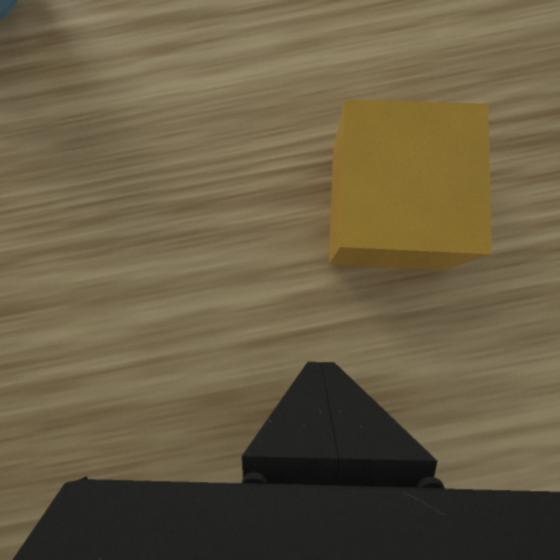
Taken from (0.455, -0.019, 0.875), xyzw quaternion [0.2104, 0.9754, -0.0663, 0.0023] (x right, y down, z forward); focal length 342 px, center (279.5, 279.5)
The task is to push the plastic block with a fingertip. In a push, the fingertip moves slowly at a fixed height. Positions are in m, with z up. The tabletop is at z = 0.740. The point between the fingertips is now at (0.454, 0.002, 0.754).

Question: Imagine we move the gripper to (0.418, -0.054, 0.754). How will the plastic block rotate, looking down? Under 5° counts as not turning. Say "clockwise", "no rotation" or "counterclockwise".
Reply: clockwise
